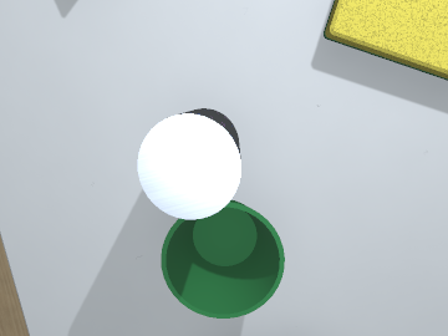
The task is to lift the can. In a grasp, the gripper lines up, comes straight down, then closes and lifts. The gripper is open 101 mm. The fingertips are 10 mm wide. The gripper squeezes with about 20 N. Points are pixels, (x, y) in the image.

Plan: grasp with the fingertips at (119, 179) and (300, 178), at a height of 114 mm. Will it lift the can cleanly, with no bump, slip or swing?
Yes.
